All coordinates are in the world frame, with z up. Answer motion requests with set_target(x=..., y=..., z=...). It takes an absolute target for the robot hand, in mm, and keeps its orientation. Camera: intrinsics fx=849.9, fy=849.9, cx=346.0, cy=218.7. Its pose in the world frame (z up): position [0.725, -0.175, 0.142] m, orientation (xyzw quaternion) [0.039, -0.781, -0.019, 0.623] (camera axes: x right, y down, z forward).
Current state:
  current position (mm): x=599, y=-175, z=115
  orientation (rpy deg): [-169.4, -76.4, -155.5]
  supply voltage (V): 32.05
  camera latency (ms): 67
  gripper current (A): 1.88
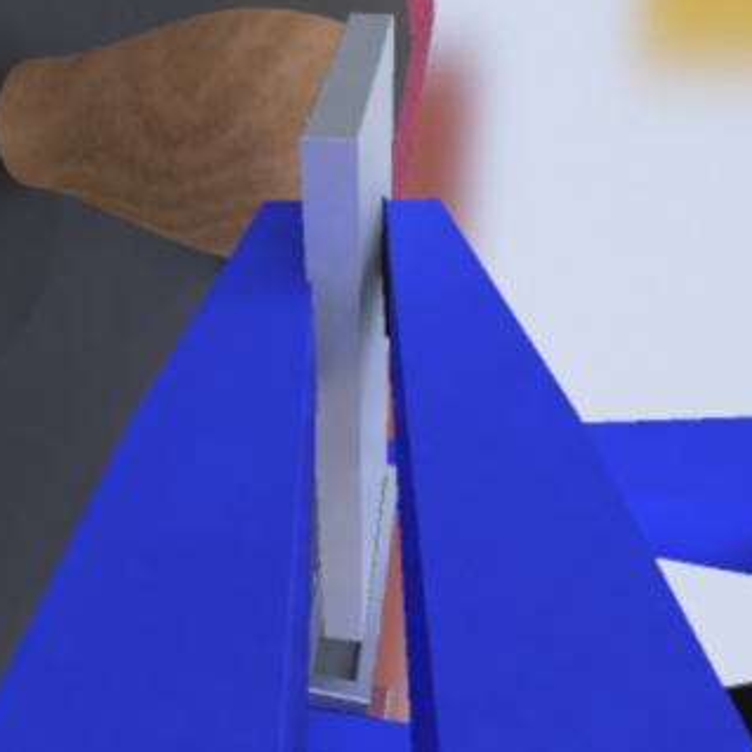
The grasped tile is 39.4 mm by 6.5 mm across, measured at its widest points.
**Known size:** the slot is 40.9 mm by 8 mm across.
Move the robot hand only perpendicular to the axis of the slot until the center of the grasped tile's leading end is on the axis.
set_target(x=599, y=-175, z=115)
